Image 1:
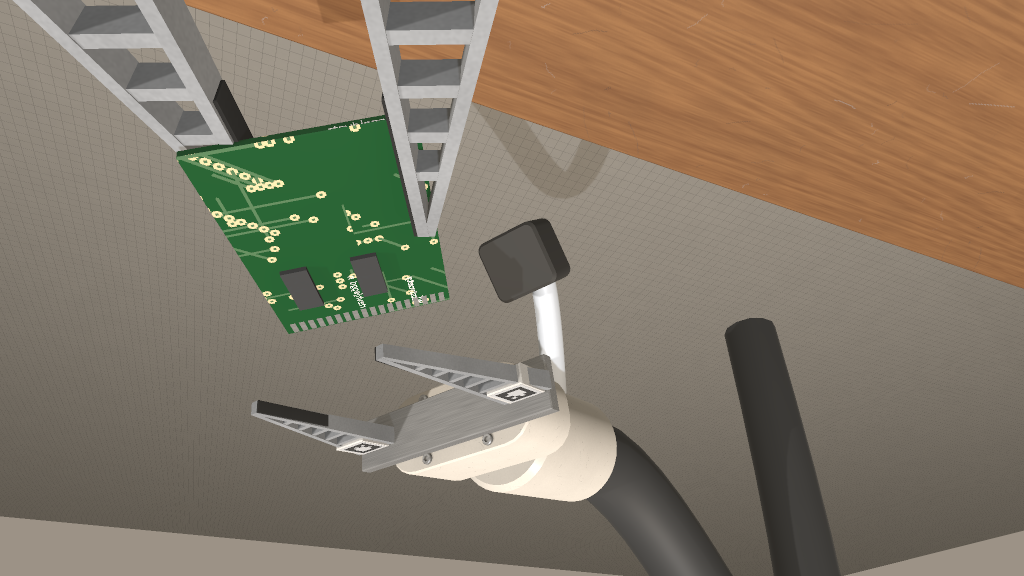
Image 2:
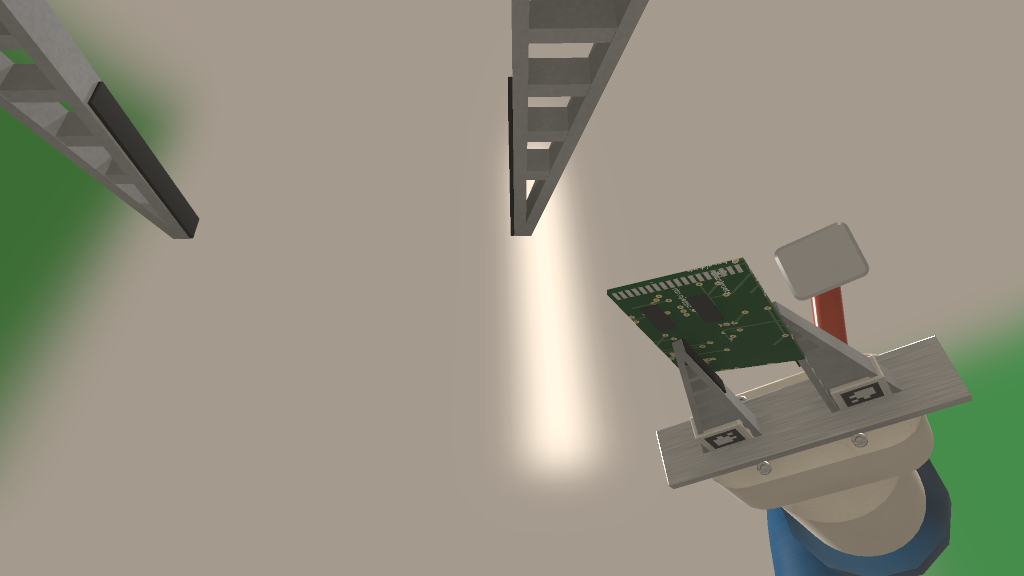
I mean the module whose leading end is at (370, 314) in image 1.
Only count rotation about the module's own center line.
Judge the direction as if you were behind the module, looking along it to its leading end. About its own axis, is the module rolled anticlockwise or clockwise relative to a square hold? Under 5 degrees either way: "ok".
anticlockwise

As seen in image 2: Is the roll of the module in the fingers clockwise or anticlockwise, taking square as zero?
clockwise

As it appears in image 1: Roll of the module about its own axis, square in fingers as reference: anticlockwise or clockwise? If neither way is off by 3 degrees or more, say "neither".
anticlockwise
